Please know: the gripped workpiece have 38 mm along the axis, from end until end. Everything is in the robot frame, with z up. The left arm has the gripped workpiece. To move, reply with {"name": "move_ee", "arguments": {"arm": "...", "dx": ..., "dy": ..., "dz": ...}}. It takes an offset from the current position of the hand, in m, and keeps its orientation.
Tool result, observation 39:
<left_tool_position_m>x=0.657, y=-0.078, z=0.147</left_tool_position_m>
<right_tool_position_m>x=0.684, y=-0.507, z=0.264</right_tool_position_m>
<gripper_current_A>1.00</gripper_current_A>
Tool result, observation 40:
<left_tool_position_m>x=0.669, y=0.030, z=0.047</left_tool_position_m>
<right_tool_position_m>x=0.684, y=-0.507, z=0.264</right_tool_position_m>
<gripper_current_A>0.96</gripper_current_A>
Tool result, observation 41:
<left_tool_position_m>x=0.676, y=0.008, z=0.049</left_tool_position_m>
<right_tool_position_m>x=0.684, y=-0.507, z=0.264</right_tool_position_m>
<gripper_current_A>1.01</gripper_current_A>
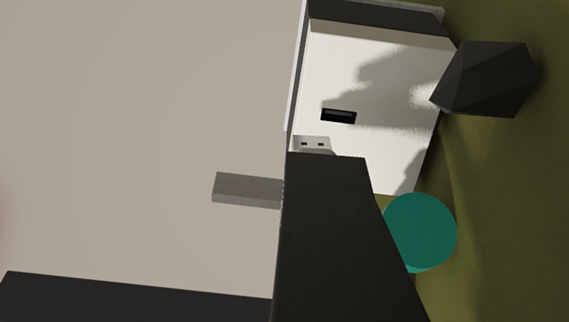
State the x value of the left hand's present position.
0.676 m
